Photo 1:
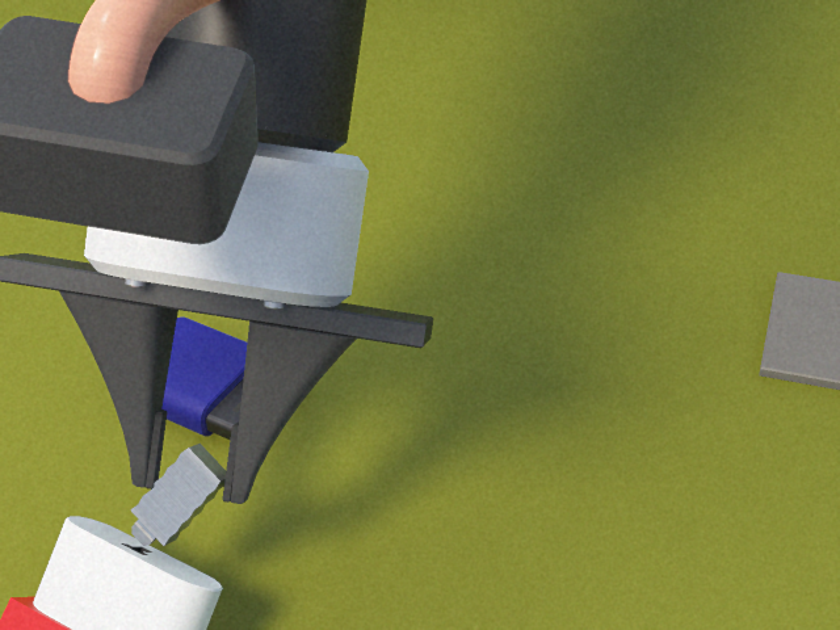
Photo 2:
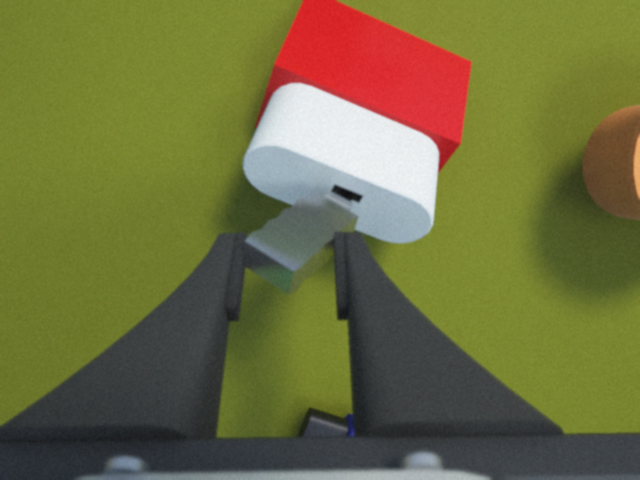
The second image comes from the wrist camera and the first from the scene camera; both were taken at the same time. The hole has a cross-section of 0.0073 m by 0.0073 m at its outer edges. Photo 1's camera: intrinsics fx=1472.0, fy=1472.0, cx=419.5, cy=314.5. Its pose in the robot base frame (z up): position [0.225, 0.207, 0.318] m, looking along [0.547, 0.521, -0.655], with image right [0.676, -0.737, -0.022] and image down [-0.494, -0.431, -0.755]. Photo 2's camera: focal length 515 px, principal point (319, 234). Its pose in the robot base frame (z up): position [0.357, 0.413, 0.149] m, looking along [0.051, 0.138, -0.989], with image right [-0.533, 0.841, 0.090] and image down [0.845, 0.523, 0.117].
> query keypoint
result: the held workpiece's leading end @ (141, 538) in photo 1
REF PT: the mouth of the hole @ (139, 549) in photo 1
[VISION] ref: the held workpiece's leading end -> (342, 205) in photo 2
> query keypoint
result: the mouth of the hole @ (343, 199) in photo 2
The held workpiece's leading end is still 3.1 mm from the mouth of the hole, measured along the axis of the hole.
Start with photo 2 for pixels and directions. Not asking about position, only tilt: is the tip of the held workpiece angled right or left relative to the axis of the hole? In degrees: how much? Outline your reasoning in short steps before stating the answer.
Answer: Tip at (342, 205)
20 mm back along its center line: (292, 247)
If it were straight, that would be at (325, 274)
The difference has a component of 39.0 px left
At about 4.89 px/mm, that's 39.0 / 4.89 = 8.0 mm
Its rear end leans asin(8.0 / 20) = 24° that way, so its tip points right
Answer: right, 24°

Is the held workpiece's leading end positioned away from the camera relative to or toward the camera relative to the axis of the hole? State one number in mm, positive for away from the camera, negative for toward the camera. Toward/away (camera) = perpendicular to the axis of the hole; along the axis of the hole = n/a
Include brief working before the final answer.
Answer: Photo 2: tip at (342, 205), hole at (343, 199)
Photo 1: tip at (141, 538), hole at (139, 549)
Let g be the gap along the axis, d the offset away from photo 2's camera, and s the offset to the right in photo 2
s ≈ 0.2 mm
In photo 2 it looks 1.4 mm out along the axis: 0.72 g + 0.69 d = 1.4
In photo 1 it looks 2.8 mm out along the axis: 0.98 g + 0.2 d + 0.07 s = 2.8
Solving: g = 3.1 mm, d = -1.2 mm
Answer: -1.2

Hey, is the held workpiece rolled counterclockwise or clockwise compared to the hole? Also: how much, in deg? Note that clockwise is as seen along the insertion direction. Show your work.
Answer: Across its tip, its midline runs from (335, 201) to (350, 209)
Matched to the hole, that would run from (335, 199) to (349, 211)
So it's rolled about 12° counterclockwise
Answer: counterclockwise, 12°

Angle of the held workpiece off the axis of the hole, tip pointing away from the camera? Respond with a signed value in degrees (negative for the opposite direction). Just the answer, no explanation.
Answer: 12
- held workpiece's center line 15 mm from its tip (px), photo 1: (177, 498)
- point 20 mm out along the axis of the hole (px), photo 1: (168, 476)
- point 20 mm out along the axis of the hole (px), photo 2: (327, 266)
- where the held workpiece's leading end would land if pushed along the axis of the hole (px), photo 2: (345, 196)
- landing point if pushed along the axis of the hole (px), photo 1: (137, 549)

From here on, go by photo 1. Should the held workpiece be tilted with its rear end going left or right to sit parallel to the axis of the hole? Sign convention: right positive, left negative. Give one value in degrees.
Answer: -18

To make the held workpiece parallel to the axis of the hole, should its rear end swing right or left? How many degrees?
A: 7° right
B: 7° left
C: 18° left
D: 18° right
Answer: C
